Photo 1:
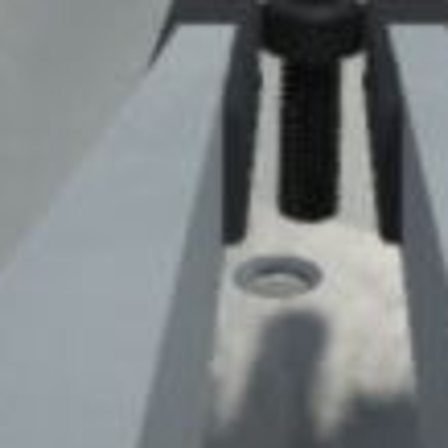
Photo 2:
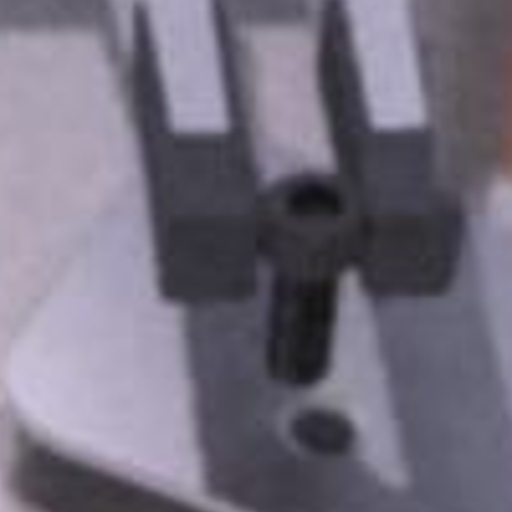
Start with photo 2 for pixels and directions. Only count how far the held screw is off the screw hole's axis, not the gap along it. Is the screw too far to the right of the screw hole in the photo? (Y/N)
N
